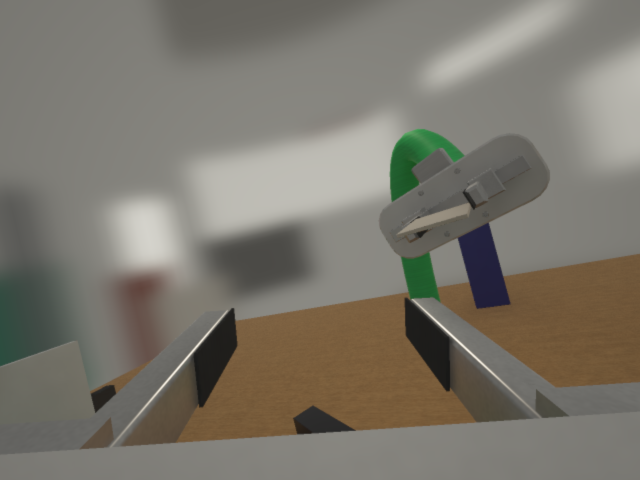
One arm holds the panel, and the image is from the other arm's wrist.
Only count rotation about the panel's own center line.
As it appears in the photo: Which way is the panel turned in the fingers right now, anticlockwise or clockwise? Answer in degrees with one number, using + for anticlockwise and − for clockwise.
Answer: -13
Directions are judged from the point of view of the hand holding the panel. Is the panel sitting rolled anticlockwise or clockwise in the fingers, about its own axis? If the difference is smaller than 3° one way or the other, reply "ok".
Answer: Anticlockwise
